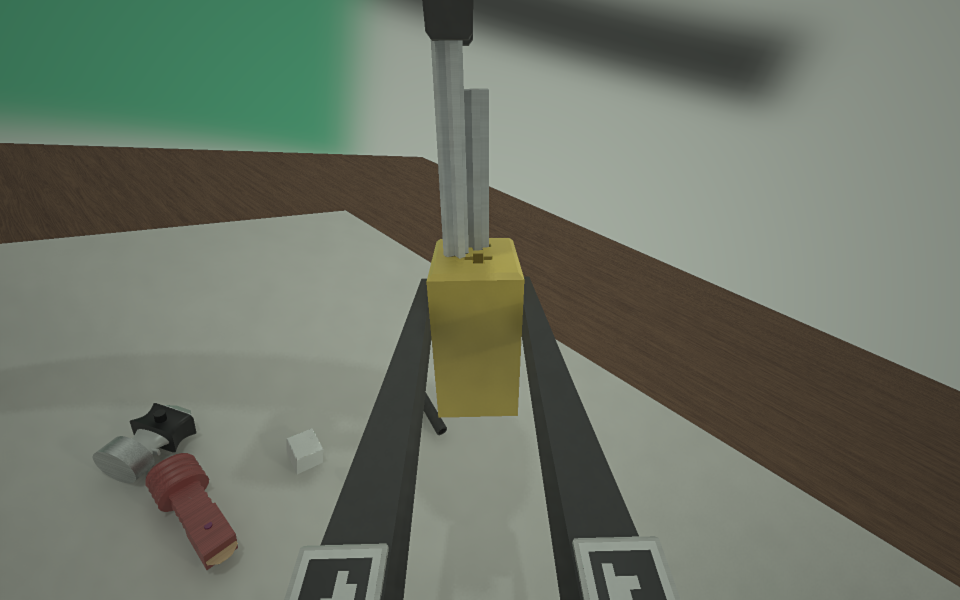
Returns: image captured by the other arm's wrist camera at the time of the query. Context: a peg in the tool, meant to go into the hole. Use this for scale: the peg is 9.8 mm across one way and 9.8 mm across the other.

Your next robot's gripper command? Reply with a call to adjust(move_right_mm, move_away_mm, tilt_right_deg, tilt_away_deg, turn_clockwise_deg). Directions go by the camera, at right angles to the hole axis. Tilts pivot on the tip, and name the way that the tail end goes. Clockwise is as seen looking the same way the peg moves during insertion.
adjust(8.7, -1.4, 0, -3, 29)

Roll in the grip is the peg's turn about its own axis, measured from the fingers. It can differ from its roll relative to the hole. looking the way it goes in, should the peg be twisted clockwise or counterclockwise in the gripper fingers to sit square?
clockwise

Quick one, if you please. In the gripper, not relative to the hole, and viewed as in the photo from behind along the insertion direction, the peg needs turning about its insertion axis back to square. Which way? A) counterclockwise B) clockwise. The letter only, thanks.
B

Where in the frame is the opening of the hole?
(478, 257)

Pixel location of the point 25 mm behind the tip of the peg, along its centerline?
(453, 190)

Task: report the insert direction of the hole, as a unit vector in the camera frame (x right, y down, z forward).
[0.01, 0.89, 0.47]

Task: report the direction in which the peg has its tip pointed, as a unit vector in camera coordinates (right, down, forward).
[0.02, 0.91, 0.42]

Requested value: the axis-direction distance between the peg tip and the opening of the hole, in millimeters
0.8 mm

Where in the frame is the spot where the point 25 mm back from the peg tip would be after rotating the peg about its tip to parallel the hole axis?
(453, 191)

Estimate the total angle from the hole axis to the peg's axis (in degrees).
3°
